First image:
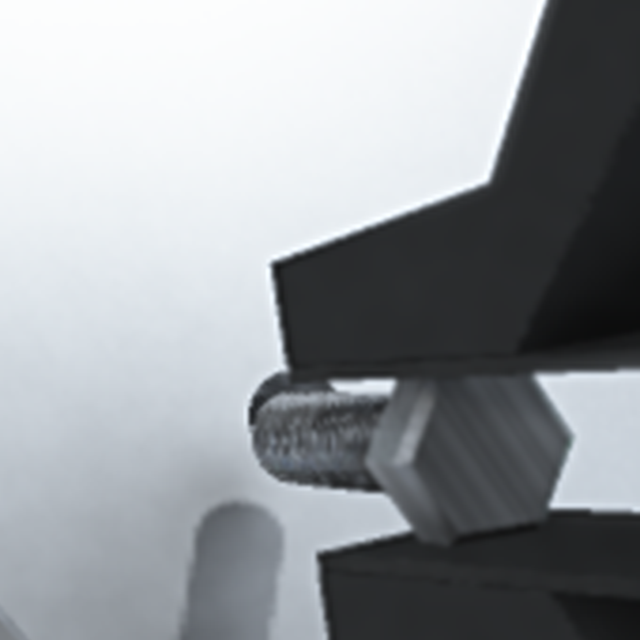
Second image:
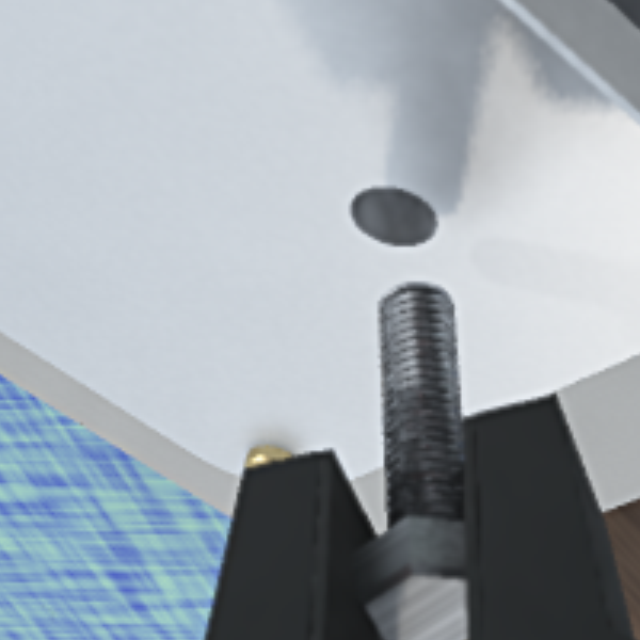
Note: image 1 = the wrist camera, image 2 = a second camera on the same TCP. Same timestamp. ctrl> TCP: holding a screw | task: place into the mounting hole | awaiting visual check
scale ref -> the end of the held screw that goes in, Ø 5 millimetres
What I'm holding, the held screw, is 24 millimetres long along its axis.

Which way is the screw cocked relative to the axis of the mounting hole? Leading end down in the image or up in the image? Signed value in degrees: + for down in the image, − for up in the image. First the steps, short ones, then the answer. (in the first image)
Leading end at (293, 437)
20 mm back along its center line: (454, 448)
If it were straight, that would be at (430, 342)
The difference has a component of 99.7 px down in the image
At about 21.36 px/mm, that's 99.7 / 21.36 = 4.7 mm
Its back end leans asin(4.7 / 20) = 14° that way, so its leading end points up in the image
Final answer: -14
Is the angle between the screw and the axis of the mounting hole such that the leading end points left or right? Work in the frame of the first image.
left
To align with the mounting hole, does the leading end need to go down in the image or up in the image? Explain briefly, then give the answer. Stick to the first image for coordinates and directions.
Leading end at (293, 437), mounting hole at (298, 419)
Gap along the axis ≈ 5.4 mm
Pushed straight in, it lands at (262, 458)
Its miss has a component of 42.2 px down in the image
Scale that way ≈ 17.54 px/mm
Offset = 42.2 / 17.54 = 2.4 mm
Final answer: up
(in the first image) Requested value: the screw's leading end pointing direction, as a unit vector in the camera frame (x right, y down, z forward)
[-0.46, -0.04, 0.89]
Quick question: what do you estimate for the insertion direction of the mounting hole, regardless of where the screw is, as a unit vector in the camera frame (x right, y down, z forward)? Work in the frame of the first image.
[-0.40, 0.20, 0.89]
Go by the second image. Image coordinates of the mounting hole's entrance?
(394, 217)
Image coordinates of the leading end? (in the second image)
(416, 305)
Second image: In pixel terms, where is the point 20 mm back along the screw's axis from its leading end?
(430, 559)
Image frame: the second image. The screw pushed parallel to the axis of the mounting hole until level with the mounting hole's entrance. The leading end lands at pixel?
(431, 241)
